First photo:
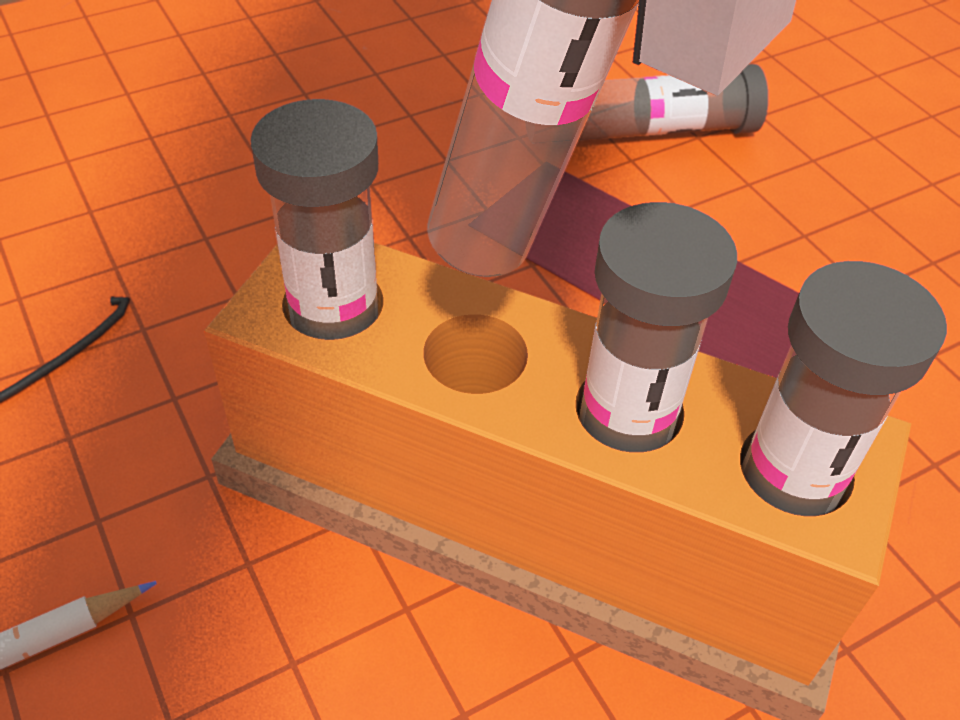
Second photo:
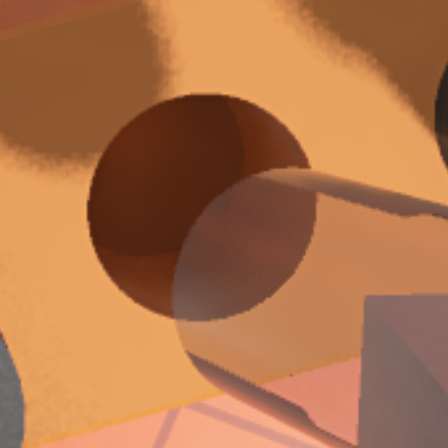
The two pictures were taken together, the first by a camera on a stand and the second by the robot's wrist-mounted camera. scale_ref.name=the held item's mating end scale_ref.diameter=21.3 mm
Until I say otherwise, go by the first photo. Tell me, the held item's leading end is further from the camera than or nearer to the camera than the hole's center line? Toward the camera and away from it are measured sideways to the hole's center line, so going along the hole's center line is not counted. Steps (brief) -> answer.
The first photo: leading end at (478, 236), hole at (475, 352)
The second photo: leading end at (278, 285), hole at (202, 208)
Let g be the gap along the axis, d the offset away from the first photo's camera, and s the offset to the right in the first photo
s ≈ -0.6 mm
In the first photo it looks 23.6 mm out along the axis: 0.65 g + 0.76 d = 23.6
In the second photo it looks 9.6 mm out along the axis: 0.24 g - 0.95 d + 0.2 s = 9.6
Solving: g = 37.3 mm, d = -0.8 mm
Answer: Nearer
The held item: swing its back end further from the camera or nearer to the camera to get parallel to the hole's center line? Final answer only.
Further
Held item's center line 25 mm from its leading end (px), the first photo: (508, 153)
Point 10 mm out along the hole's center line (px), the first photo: (476, 323)
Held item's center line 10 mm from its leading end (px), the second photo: (332, 306)
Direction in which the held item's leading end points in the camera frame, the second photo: [-0.28, -0.19, 0.94]
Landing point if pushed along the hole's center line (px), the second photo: (203, 218)
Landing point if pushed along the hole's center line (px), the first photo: (473, 355)
